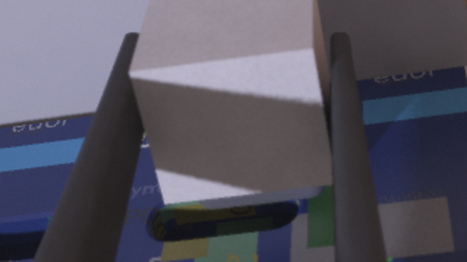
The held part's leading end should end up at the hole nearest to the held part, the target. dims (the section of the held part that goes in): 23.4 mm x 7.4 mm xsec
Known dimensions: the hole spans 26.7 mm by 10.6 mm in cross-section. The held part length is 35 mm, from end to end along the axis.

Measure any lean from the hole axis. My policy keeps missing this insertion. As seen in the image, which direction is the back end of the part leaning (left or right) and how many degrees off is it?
Right, 2 degrees
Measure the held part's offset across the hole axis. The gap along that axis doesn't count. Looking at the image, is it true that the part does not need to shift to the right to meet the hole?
Yes
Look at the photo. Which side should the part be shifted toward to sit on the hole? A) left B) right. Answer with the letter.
A
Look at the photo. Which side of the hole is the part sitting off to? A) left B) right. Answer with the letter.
B
